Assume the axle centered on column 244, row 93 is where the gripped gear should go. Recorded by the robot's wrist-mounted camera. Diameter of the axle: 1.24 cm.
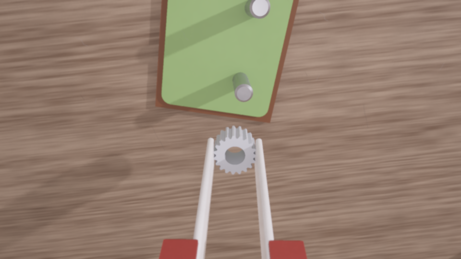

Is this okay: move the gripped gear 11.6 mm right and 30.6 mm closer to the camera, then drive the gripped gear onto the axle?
Yes. It's already straight, so go ahead.
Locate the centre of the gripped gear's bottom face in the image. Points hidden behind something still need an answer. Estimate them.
(234, 144)
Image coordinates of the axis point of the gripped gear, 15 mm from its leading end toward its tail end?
(234, 154)
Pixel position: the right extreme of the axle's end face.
(251, 92)
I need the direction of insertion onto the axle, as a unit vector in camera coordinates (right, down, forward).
[-0.05, -0.40, 0.91]
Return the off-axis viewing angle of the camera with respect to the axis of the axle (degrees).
16°
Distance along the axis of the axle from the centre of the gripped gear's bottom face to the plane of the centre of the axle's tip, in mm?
10.1 mm
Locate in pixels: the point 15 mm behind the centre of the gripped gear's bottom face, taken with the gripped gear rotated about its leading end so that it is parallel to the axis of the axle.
(235, 154)
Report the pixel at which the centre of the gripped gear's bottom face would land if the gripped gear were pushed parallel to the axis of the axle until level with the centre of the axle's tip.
(234, 137)
